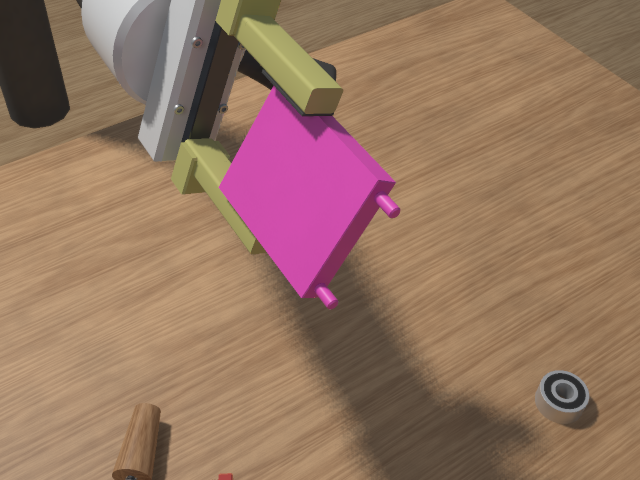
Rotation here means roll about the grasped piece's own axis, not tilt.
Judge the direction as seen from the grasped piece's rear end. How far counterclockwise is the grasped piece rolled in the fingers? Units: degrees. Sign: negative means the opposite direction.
+12
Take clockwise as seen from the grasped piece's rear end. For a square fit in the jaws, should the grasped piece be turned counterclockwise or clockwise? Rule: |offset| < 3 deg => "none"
Clockwise
